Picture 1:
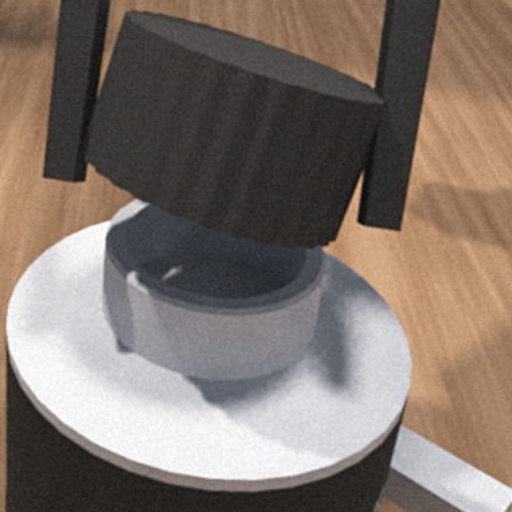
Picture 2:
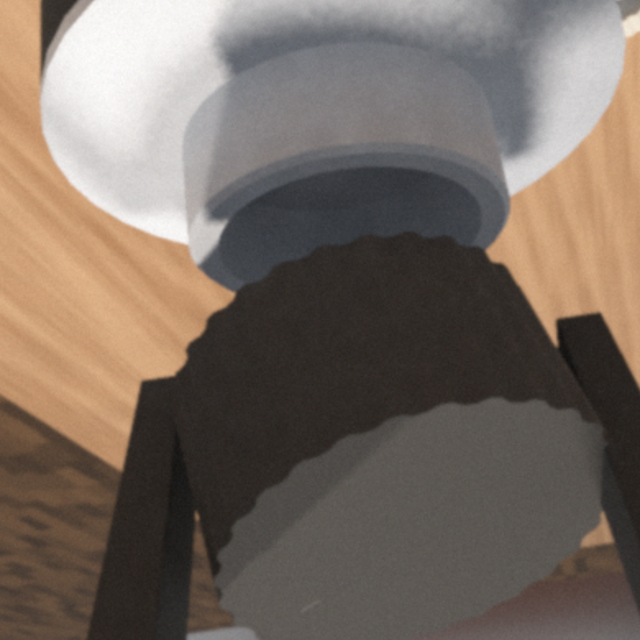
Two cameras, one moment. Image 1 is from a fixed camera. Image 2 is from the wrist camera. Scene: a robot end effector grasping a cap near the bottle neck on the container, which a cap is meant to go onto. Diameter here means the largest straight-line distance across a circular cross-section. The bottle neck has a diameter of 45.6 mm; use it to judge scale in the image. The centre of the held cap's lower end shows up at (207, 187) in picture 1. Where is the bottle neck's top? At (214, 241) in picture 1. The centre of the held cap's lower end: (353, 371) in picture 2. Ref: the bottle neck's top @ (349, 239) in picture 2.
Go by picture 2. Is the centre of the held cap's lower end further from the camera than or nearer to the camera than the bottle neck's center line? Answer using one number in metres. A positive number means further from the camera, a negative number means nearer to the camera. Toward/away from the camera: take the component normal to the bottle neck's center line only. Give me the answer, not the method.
+0.0072
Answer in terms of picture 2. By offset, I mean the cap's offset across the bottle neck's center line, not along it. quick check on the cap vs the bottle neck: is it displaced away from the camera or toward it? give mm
away from the camera, 7.2 mm
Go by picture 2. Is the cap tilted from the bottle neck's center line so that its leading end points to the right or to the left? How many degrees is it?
Left, 11.2°
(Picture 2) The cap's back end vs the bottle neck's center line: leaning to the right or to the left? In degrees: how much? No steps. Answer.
Right, 11.2°
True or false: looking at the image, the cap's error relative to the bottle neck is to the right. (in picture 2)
False
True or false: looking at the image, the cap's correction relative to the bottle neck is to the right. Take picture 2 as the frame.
True
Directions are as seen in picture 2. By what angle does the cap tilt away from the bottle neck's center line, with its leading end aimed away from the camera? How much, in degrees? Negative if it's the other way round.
+16.9
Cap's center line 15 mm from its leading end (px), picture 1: (233, 115)
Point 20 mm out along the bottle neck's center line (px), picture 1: (224, 158)
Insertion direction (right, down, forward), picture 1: [-0.03, 0.89, 0.46]
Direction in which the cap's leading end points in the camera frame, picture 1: [-0.29, 0.93, 0.23]
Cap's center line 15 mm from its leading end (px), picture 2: (387, 456)
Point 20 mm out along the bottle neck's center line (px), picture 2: (368, 370)
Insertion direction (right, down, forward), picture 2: [-0.08, -0.87, 0.48]
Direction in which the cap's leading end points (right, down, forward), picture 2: [-0.23, -0.66, 0.72]
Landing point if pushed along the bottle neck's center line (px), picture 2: (338, 264)
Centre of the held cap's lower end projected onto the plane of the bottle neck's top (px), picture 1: (199, 259)
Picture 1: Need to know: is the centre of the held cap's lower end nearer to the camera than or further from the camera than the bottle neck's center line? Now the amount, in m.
Nearer, 0.0070 m
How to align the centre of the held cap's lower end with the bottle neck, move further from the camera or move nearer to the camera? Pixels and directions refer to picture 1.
Further
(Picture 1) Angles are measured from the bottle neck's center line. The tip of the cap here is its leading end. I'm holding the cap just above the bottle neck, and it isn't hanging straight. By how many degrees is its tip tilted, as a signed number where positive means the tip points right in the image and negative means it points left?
-12.4°
